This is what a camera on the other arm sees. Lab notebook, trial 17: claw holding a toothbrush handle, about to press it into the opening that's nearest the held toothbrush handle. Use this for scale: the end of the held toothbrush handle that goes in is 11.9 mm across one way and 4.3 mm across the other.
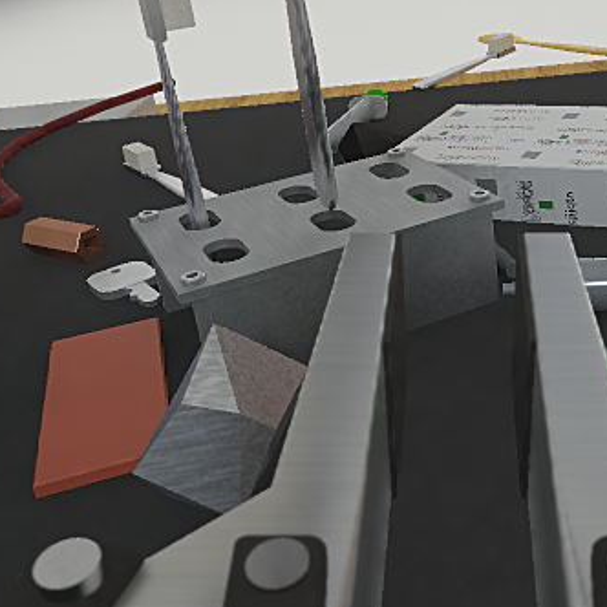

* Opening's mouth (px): (332, 220)
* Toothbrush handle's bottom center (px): (329, 206)
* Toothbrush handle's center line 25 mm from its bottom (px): (316, 129)
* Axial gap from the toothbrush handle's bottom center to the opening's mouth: 4 mm
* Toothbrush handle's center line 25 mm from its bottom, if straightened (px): (316, 129)
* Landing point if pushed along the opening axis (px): (331, 217)
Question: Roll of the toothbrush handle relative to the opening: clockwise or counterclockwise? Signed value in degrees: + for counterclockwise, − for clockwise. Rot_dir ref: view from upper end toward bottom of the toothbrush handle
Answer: 0
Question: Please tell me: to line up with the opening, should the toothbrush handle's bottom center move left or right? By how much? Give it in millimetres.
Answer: 0 mm
